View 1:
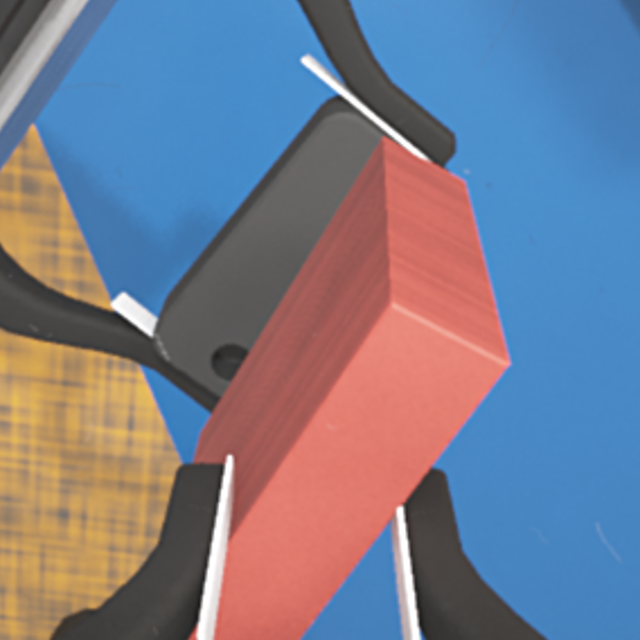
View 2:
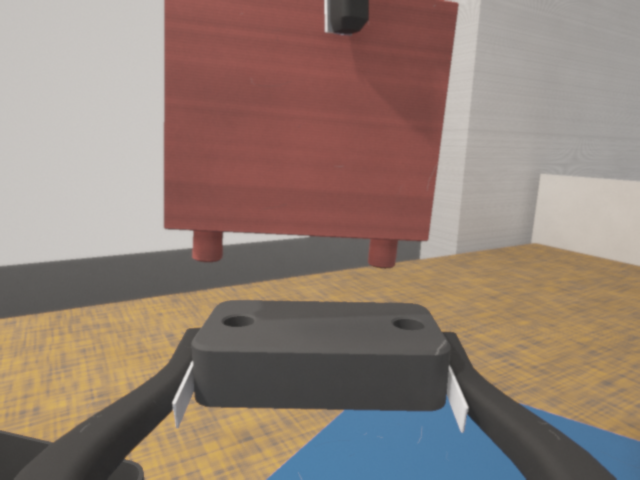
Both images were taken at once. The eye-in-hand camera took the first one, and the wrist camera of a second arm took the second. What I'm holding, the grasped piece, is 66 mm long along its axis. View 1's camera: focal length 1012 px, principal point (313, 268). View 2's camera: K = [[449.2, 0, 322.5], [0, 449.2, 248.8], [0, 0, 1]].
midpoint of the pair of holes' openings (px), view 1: (302, 283)
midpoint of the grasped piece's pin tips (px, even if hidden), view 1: (325, 291)
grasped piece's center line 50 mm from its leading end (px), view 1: (312, 458)
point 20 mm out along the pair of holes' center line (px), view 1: (298, 327)
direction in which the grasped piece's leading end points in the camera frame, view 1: [0.05, -0.44, 0.90]
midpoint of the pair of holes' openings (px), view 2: (323, 321)
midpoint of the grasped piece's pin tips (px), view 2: (297, 262)
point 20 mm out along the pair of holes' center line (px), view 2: (324, 250)
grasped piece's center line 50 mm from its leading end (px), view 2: (310, 63)
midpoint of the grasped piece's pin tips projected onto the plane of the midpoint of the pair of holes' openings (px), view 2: (297, 320)
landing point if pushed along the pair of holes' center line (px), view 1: (326, 257)
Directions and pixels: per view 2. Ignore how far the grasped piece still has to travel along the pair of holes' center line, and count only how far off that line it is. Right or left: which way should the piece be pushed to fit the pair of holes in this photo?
It should be pushed to the right.
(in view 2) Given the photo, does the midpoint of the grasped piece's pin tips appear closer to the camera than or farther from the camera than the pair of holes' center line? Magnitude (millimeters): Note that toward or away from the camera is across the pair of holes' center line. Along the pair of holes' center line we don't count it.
farther, 1 mm
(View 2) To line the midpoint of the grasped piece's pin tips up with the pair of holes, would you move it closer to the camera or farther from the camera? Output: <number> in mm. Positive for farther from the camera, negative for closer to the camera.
-1
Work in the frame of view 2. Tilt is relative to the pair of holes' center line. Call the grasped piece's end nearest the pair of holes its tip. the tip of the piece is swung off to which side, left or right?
left
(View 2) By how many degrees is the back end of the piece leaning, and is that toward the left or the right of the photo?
4°, toward the right.
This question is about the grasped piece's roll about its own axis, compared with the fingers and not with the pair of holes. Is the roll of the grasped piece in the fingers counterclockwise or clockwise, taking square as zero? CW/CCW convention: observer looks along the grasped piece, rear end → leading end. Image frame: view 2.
clockwise
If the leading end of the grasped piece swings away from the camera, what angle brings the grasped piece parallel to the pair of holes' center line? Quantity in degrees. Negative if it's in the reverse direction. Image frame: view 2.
+1
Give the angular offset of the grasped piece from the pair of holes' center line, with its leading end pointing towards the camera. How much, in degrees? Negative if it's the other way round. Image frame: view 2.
+1
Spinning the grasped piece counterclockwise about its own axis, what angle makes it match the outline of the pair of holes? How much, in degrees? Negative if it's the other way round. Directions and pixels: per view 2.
-9
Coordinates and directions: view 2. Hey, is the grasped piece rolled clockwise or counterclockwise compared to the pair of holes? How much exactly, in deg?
counterclockwise, 9°
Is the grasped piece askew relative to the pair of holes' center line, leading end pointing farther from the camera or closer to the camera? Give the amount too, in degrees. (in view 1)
closer, 3°
